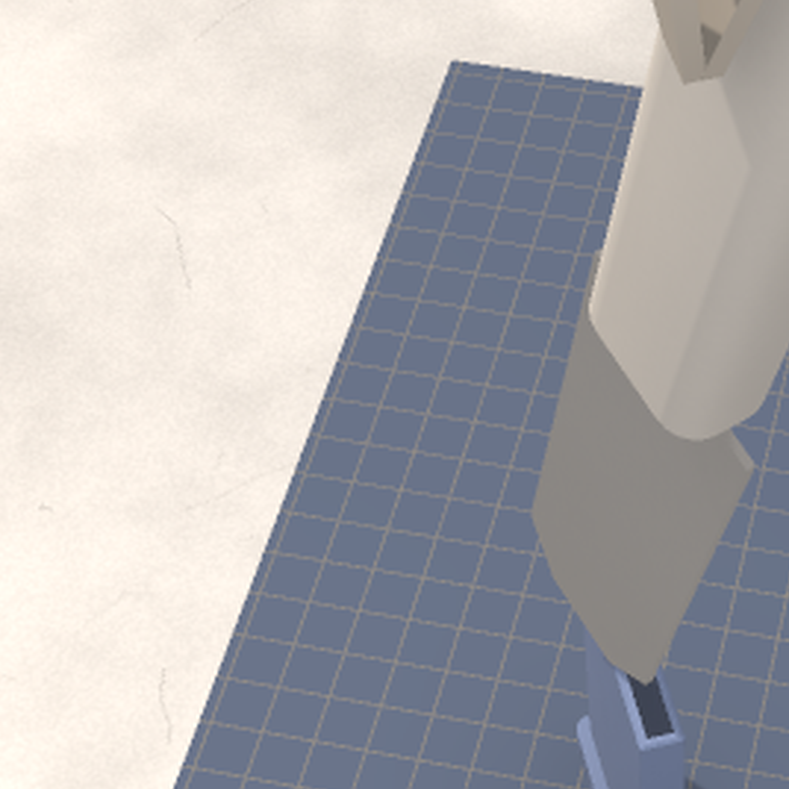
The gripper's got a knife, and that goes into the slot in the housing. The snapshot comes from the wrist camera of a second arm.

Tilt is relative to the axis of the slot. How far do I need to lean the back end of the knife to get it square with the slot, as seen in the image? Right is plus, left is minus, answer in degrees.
-9°
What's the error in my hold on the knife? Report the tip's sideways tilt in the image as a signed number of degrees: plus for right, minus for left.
-9°
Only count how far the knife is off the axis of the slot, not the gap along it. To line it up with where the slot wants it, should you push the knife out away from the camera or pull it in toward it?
Pull in
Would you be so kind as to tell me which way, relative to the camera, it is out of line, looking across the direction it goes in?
Away from the camera
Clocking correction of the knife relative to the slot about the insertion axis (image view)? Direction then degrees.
CW 20 deg
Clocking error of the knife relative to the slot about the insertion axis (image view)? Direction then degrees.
CCW 20 deg
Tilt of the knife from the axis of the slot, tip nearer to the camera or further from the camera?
further
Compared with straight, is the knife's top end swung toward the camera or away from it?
The top end is swung toward the camera.
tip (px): (583, 619)
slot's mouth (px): (631, 644)
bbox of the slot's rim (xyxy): [590, 554, 674, 739]
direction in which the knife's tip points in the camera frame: [-0.16, 0.28, 0.95]
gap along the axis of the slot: 3 mm
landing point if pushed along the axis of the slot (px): (583, 631)
